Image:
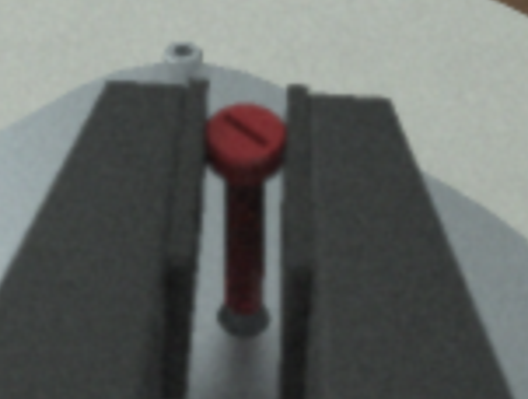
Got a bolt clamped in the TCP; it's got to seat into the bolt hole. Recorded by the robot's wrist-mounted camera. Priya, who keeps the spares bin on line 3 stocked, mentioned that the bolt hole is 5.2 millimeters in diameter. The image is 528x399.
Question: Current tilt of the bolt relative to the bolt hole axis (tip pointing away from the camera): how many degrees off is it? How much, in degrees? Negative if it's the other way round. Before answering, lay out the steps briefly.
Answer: Tip at (244, 299)
20 mm back along its center line: (245, 140)
If it were straight, that would be at (251, 123)
The difference has a component of 16.1 px towards the camera
At about 7.09 px/mm, that's 16.1 / 7.09 = 2.3 mm
Its tail end leans asin(2.3 / 20) = 7° that way, so its tip points away from the camera
=> 7
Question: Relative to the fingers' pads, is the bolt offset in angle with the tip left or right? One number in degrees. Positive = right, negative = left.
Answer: 2
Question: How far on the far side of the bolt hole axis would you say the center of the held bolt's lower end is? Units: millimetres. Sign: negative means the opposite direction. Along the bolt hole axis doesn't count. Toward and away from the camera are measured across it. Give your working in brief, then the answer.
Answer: Tip at (244, 299), bolt hole at (243, 316)
Gap along the axis ≈ 2.1 mm
Pushed straight in, it lands at (243, 317)
Its miss has a component of 0.3 px towards the camera
Scale that way ≈ 8.0 px/mm
Offset = 0.3 / 8.0 = 0.0 mm
=> 0.0
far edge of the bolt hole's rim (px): (244, 296)
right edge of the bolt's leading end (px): (264, 300)
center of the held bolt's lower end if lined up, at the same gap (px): (244, 299)
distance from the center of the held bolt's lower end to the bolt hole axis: 0.1 mm
